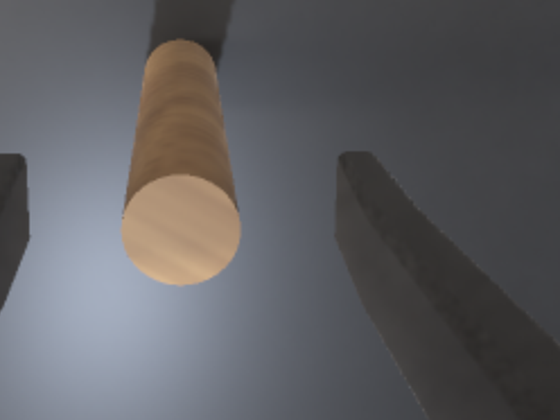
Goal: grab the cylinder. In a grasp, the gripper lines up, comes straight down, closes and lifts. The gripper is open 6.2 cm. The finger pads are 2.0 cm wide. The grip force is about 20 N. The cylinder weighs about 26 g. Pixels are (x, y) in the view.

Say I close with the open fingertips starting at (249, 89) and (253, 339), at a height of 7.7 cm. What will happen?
A finger catches its edge, and pushes it aside.
